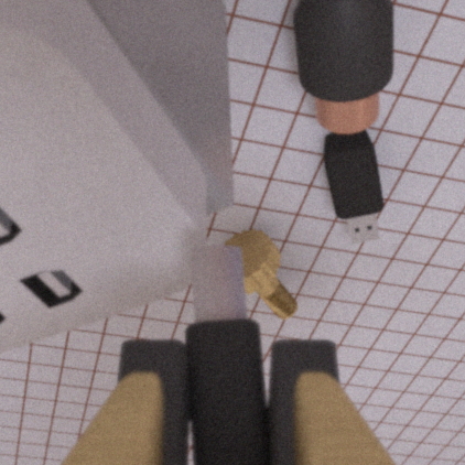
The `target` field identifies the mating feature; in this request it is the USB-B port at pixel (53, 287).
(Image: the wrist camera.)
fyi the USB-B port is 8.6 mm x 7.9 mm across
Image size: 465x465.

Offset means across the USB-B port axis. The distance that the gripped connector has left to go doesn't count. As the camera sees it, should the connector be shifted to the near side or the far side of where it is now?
the far side
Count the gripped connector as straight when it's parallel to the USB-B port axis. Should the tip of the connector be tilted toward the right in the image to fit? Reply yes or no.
yes
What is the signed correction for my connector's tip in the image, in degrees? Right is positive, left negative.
6°
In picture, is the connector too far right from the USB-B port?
Yes
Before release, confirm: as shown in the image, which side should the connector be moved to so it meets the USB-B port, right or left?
Left
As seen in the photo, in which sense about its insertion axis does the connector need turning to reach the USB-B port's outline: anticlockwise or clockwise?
anticlockwise
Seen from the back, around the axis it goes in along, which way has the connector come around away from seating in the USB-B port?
Clockwise
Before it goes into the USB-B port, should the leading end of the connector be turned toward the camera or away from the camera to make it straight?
away
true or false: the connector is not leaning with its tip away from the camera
true
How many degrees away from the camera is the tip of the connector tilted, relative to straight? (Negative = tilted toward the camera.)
-19°
